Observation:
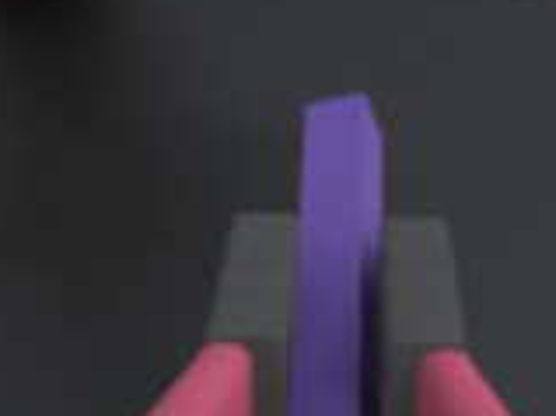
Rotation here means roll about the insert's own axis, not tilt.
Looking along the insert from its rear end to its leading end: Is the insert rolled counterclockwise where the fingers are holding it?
yes
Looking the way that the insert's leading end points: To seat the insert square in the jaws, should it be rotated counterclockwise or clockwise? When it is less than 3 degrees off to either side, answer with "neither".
clockwise
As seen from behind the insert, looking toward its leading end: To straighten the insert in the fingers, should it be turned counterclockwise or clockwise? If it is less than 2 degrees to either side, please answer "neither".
clockwise
